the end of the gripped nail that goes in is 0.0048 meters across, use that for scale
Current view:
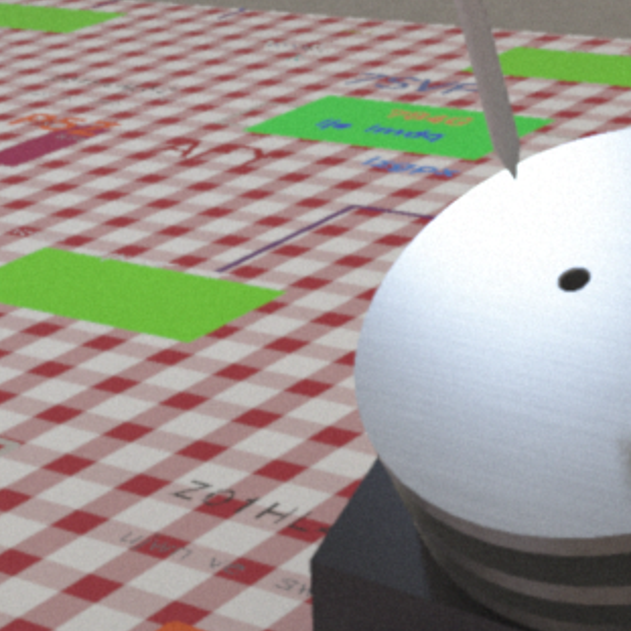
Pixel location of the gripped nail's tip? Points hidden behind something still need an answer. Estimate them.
[515, 179]
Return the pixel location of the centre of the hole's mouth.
[573, 279]
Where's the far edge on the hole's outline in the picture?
[569, 269]
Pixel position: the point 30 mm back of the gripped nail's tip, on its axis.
[479, 38]
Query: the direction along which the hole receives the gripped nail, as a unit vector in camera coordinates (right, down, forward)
[0.42, 0.67, 0.62]
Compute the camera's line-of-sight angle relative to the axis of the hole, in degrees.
46 degrees
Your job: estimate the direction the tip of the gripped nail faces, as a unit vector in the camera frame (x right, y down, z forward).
[0.32, 0.78, 0.54]
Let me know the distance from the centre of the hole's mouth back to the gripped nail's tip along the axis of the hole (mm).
28 mm
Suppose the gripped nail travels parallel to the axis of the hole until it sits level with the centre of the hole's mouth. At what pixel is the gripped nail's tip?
[558, 284]
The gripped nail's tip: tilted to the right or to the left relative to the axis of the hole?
left
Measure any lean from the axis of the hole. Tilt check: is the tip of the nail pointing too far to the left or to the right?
left
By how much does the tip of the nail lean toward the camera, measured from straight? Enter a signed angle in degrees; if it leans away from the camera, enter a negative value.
7°
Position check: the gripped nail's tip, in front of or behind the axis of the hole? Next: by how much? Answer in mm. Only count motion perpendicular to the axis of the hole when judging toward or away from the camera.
0 mm
